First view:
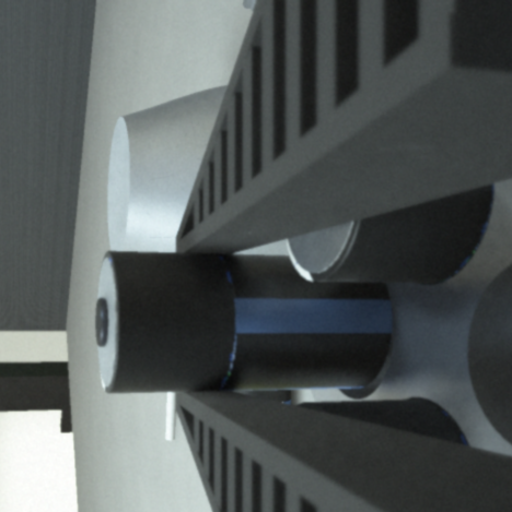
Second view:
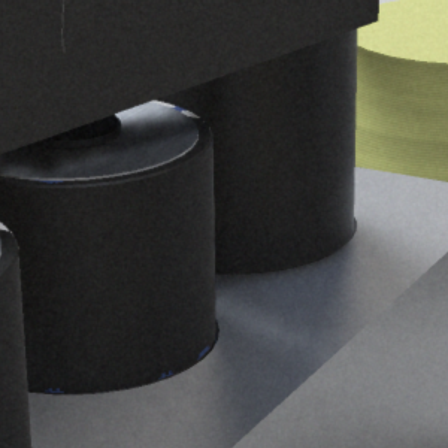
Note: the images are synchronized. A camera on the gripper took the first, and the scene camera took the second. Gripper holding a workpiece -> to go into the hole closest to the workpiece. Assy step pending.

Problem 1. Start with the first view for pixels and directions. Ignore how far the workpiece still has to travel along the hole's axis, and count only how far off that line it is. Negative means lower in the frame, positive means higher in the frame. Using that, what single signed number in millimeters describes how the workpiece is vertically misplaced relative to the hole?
+2.0 mm

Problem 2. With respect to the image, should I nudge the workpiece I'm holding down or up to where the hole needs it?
down

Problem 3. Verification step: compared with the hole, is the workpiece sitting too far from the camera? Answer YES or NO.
NO

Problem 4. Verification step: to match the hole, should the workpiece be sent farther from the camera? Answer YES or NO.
YES
